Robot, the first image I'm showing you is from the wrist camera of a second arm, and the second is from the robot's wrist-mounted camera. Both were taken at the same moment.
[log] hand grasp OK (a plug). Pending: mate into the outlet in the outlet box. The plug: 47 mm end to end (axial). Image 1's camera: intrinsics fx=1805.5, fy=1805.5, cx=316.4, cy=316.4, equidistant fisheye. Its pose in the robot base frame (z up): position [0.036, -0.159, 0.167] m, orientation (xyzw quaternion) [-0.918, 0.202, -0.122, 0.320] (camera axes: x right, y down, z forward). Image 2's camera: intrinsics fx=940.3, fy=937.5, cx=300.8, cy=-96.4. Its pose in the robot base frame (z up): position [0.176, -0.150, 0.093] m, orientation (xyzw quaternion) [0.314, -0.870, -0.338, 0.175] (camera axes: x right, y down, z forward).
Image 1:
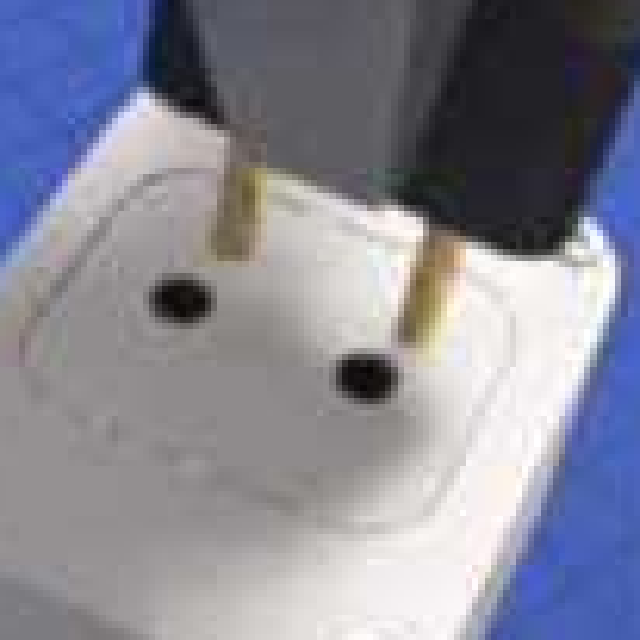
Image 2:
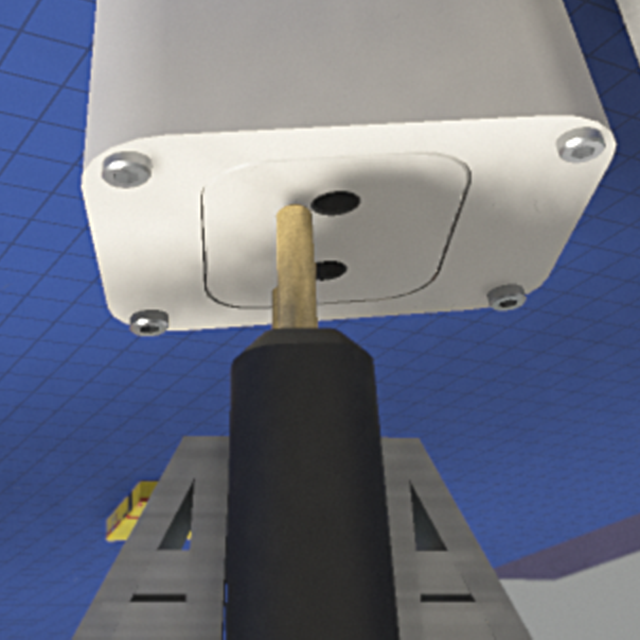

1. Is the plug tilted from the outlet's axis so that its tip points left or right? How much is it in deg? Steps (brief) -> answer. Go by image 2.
Tip at (290, 252)
30 mm back along its center line: (299, 522)
If it were straight, that would be at (314, 526)
The difference has a component of 14.6 px left
At about 9.63 px/mm, that's 14.6 / 9.63 = 1.5 mm
Its back end leans asin(1.5 / 30) = 3° that way, so its tip points right
Answer: 3° right

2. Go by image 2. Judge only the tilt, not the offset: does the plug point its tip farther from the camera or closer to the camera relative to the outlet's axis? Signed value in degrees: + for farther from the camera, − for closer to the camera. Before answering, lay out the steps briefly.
If it were straight, the plug would be seen about 65° from end-on
It's seen about 61° from end-on
Its back end leans 65 - 61 = 4° closer to the camera, so its tip points farther from the camera
Answer: 4

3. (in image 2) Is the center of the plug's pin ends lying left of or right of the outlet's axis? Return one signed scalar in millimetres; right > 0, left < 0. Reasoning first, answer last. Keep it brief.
Tip at (290, 252), outlet at (330, 239)
Gap along the axis ≈ 2.5 mm
Pushed straight in, it lands at (289, 233)
Its miss has a component of 40.1 px left
Scale that way ≈ 7.67 px/mm
Offset = 40.1 / 7.67 = 5.2 mm
Answer: -5.2

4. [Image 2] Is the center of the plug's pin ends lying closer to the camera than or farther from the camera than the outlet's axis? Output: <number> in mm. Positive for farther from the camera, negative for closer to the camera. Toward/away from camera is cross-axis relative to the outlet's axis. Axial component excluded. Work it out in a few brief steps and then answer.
Image 2: tip at (290, 252), outlet at (330, 239)
Image 1: tip at (321, 290), outlet at (273, 338)
Let g be the gap along the axis, d the offset away from image 2's camera, and s the offset to the right in image 2
s ≈ -5.2 mm
In image 2 it looks 1.0 mm out along the axis: 0.9 g + 0.43 d + 0.01 s = 1.0
In image 1 it looks 3.9 mm across the axis (right is positive): -0.97 d - 0.24 s = 3.9
Solving: g = 2.5 mm, d = -2.7 mm
Answer: -2.7
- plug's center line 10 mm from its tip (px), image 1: (341, 216)
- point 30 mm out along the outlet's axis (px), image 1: (301, 104)
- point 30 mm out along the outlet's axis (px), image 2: (361, 500)
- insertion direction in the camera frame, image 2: [-0.09, -0.70, 0.71]
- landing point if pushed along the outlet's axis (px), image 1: (318, 307)

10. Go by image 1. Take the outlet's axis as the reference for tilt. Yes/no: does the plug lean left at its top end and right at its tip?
no

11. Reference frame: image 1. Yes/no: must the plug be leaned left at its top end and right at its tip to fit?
yes
